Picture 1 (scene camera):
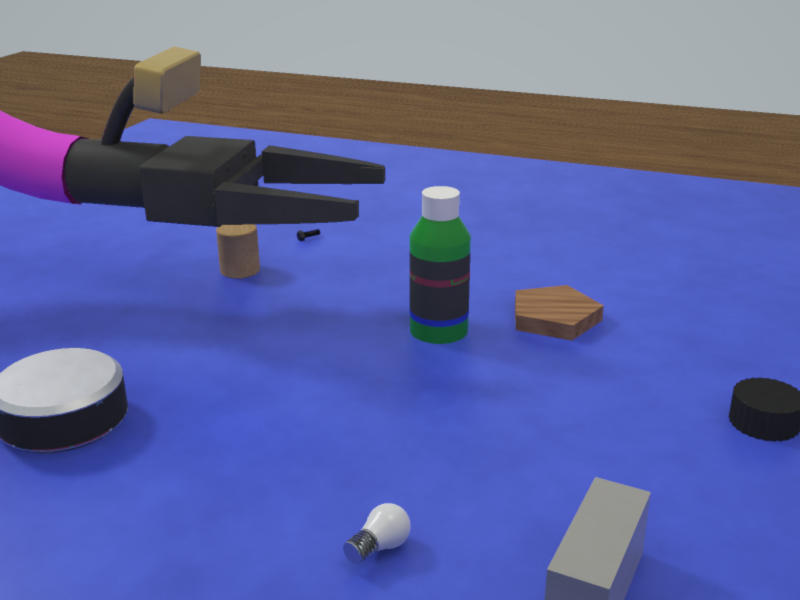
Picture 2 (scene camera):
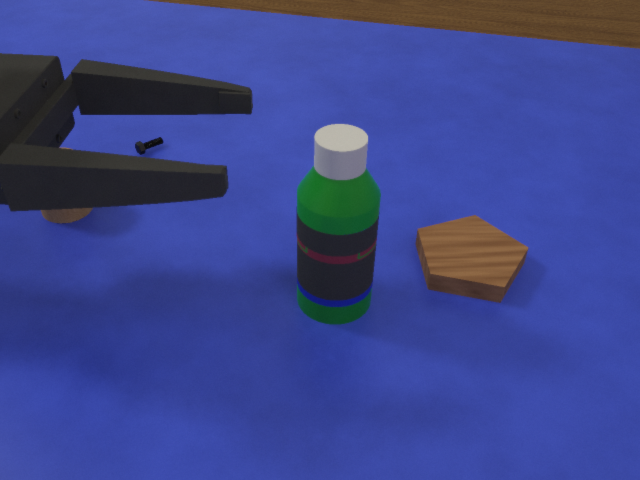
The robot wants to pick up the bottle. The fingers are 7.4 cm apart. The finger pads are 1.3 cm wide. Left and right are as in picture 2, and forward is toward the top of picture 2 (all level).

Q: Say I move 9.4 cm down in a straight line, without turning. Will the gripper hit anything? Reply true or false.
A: true
